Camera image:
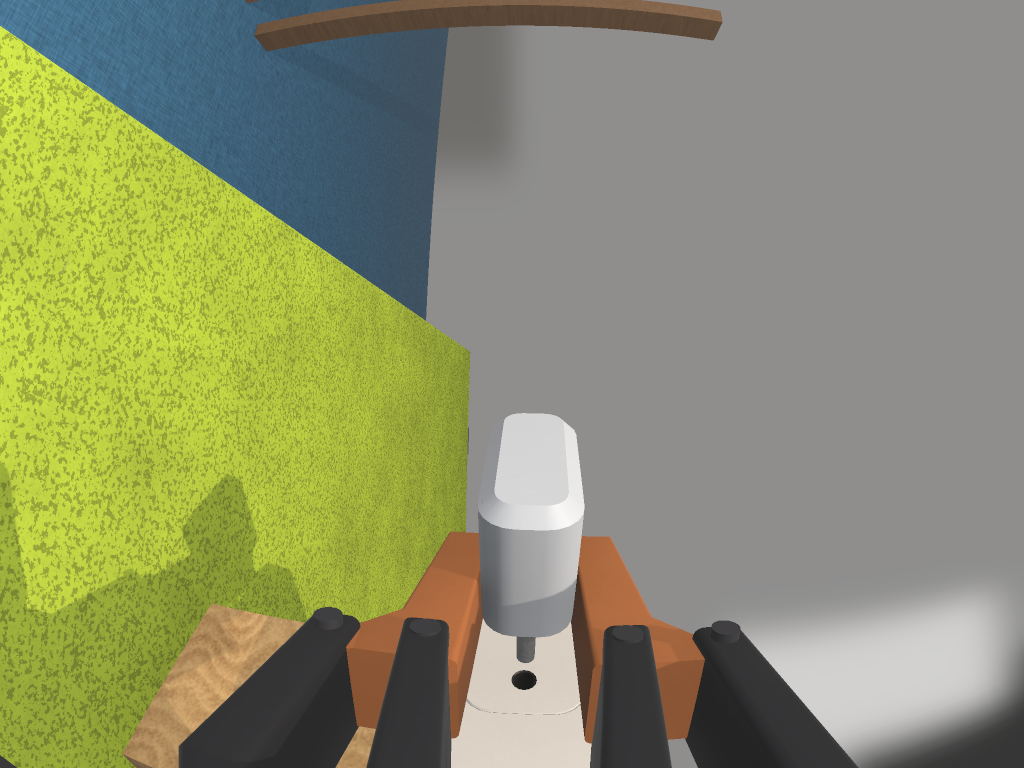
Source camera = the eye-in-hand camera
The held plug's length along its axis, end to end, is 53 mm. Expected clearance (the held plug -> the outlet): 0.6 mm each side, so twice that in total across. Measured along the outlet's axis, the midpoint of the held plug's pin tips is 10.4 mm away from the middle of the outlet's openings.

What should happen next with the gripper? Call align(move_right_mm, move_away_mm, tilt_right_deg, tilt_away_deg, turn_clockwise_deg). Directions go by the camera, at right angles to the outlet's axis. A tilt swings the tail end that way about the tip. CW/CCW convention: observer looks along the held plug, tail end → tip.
align(-0.1, 0.3, 0, 0, 0)
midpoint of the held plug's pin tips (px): (526, 628)
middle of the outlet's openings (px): (525, 651)
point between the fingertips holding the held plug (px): (529, 565)
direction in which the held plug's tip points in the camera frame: [-0.01, 0.92, 0.39]
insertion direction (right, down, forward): [-0.01, 0.92, 0.39]
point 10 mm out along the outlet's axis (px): (526, 628)
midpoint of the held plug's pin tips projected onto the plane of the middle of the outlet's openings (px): (525, 652)
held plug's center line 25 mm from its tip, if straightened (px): (529, 557)
